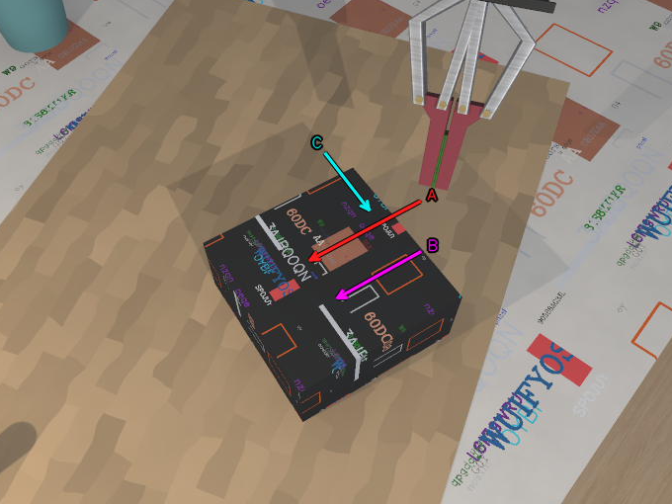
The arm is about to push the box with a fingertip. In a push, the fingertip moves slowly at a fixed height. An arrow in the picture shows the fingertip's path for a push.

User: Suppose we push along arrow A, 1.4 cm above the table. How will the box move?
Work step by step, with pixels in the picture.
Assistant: The push goes from (419, 201) to (310, 259).
In the picture, it goes mostly left.
The center of mass is at (328, 289). Projected to the push's height, it's at (328, 299).
The push's line passes above the center of mass.
Pushing left, above the center of mass, turns it counterclockwise.
Answer: It slides, and turns counterclockwise by about 30° (seen from above).
